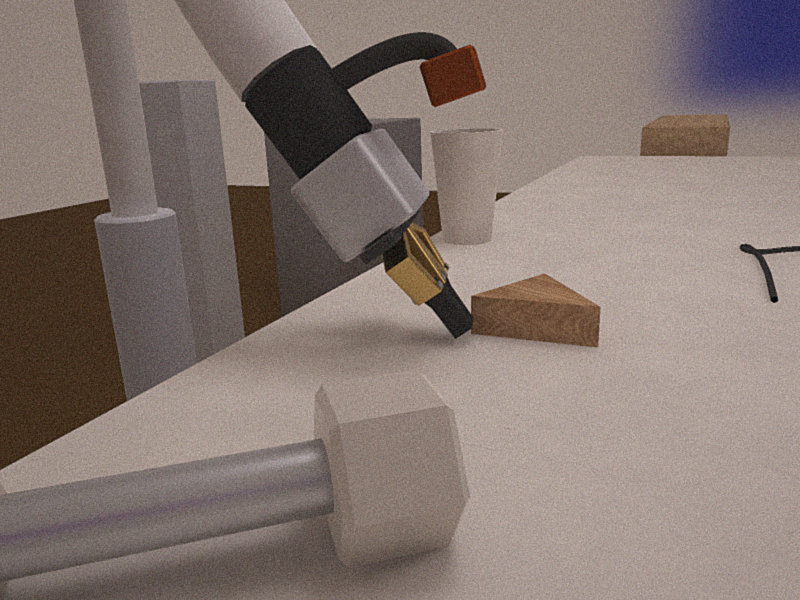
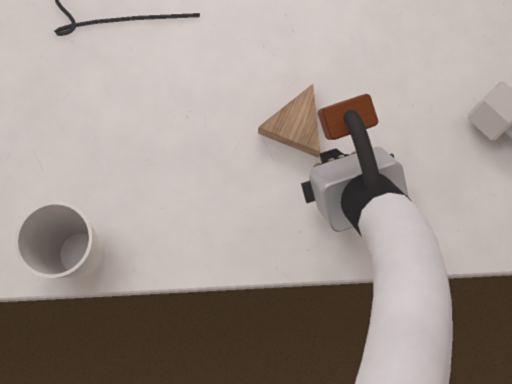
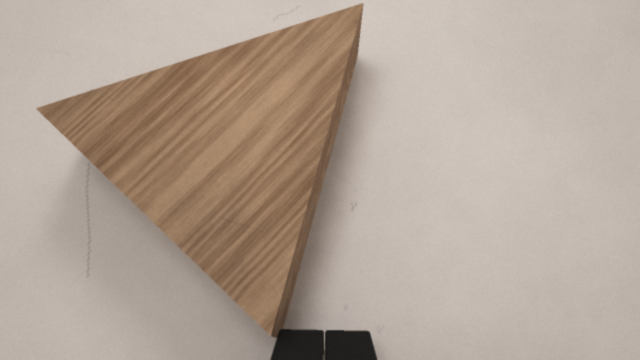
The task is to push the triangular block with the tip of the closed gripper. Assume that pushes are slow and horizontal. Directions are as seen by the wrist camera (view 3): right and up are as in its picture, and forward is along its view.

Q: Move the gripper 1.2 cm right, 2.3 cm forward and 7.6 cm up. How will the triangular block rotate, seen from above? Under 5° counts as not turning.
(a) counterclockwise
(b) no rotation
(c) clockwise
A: b

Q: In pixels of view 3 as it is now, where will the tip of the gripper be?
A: (371, 33)
